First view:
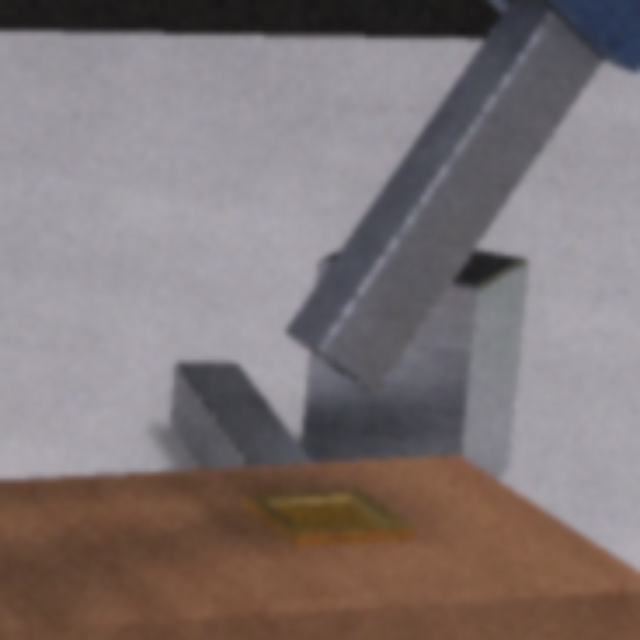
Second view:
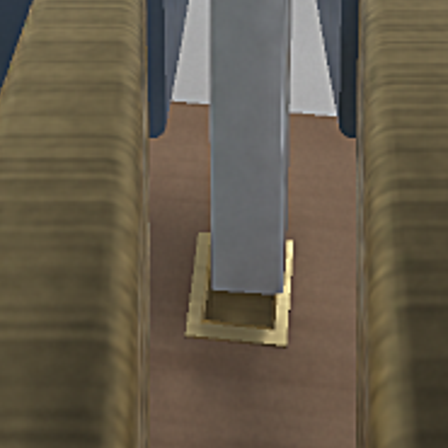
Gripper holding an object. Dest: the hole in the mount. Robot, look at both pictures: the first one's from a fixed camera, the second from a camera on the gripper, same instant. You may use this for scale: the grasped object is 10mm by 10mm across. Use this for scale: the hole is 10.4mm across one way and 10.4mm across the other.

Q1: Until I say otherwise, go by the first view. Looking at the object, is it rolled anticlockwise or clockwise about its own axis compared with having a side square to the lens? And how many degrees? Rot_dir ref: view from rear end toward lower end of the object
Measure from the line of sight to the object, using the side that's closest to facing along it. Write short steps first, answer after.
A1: Across its lower end, its midline runs from (300, 339) to (359, 384)
Square to the camera, that would run from (295, 338) to (364, 385)
So it's rolled about 30° anticlockwise
=> anticlockwise, 30 deg
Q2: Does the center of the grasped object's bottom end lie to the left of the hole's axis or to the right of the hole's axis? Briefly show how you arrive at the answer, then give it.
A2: Lower end at (329, 362), hole at (328, 511)
Gap along the axis ≈ 19.3 mm
Pushed straight in, it lands at (316, 516)
Its miss has a component of 12.0 px to the left
Scale that way ≈ 8.35 px/mm
Offset = 12.0 / 8.35 = 1.4 mm
=> left
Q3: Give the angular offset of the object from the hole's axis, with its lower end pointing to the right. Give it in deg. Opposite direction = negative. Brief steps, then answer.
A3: Lower end at (329, 362)
30 mm back along its center line: (472, 154)
If it were straight, that would be at (351, 116)
The difference has a component of 124.5 px to the right
At about 8.49 px/mm, that's 124.5 / 8.49 = 14.7 mm
Its rear end leans asin(14.7 / 30) = 29° that way, so its lower end points to the left
=> -29
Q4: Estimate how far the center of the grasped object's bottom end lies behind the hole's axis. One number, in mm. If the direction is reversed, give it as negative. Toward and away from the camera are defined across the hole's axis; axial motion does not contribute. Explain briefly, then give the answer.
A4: The first view: lower end at (329, 362), hole at (328, 511)
The second view: lower end at (249, 267), hole at (240, 286)
Let g be the gap along the axis, d the offset away from the first view's camera, and s the offset to the right in the first view
s ≈ -1.4 mm
In the first view it looks 17.7 mm out along the axis: 0.96 g + 0.29 d = 17.7
In the second view it looks 1.3 mm across the axis (right is positive): -0.83 d + 0.55 s = 1.3
Solving: g = 19.2 mm, d = -2.5 mm
=> -2.5
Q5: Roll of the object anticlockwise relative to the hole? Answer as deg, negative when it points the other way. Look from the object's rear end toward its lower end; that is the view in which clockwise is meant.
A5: 0
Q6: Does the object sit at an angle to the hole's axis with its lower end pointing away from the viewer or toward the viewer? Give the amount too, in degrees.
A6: toward, 21 deg
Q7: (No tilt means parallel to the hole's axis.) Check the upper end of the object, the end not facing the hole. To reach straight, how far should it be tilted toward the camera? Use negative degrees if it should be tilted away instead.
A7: 21°
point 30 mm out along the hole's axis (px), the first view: (350, 271)
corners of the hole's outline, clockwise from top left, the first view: (271, 500), (348, 496), (386, 522), (308, 527)
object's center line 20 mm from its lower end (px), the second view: (250, 143)
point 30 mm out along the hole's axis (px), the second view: (240, 224)
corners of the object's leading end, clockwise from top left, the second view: (219, 242), (287, 246), (283, 295), (210, 289)
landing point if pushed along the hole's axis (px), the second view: (249, 304)
